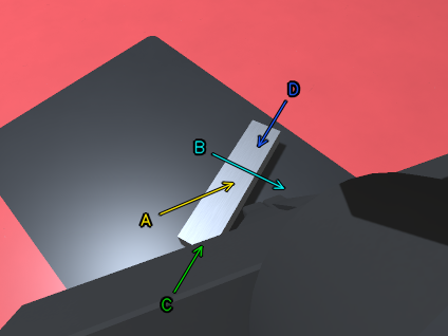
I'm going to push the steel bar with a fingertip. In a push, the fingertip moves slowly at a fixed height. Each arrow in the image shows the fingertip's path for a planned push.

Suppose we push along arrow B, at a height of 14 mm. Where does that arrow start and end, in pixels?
From [212, 154] to [283, 188]

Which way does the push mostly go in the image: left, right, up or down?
right

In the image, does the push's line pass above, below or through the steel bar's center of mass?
Above it

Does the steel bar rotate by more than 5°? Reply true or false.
true
